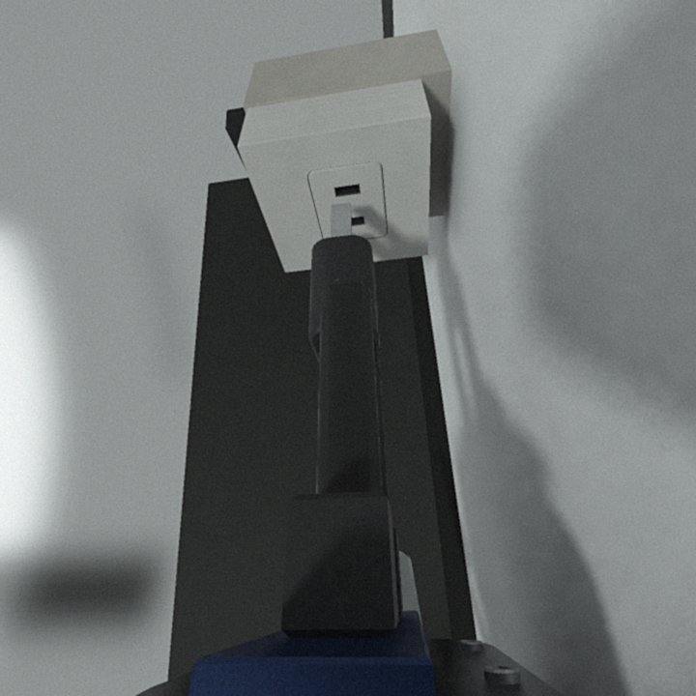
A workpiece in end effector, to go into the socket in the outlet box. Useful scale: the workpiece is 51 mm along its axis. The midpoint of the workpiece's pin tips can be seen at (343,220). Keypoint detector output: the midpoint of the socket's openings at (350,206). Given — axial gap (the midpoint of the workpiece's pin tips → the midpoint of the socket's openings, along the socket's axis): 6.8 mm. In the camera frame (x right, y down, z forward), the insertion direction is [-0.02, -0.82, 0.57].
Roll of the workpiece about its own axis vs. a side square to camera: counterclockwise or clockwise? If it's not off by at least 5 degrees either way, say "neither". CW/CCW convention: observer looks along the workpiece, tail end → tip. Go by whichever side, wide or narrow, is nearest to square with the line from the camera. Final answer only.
Counterclockwise

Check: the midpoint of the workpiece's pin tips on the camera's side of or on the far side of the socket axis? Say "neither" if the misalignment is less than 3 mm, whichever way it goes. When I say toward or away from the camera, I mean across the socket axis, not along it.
neither

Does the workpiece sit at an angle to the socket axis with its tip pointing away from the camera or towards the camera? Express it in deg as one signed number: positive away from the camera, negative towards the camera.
-4

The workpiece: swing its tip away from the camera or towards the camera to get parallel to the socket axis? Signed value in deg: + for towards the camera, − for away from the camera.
-4

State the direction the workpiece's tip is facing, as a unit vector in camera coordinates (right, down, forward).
[-0.02, -0.86, 0.51]

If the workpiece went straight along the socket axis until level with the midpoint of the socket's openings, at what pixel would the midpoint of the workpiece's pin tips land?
(343,207)
